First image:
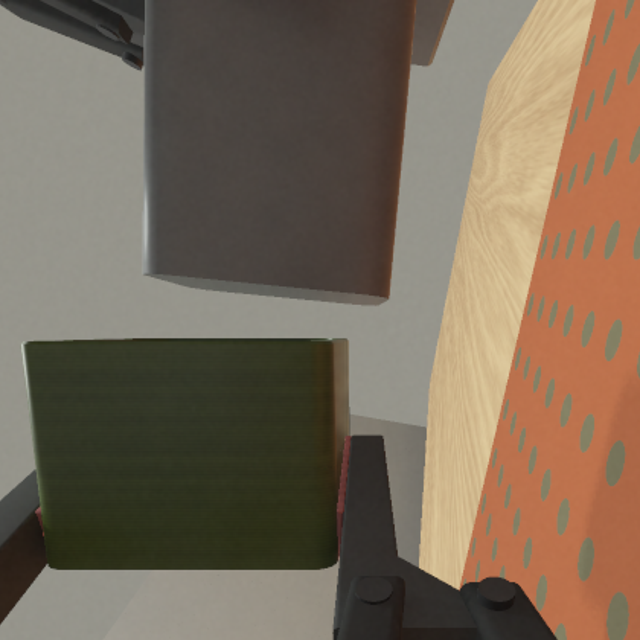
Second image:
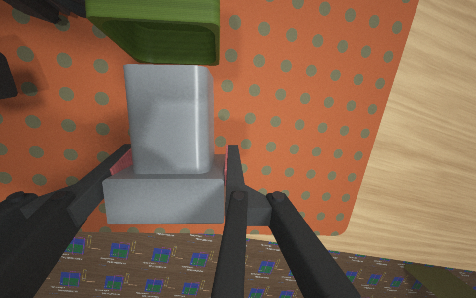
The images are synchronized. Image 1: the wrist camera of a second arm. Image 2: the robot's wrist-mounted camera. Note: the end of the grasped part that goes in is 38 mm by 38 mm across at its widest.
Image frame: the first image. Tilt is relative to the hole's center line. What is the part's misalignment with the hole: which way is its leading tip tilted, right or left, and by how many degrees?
Left, 5 degrees
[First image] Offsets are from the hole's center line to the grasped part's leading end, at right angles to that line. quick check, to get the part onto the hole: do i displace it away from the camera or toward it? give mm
away from the camera, 2.9 mm
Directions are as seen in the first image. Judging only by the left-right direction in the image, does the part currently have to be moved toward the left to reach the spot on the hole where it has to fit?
Yes
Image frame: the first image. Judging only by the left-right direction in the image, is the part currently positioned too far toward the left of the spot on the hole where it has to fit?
No
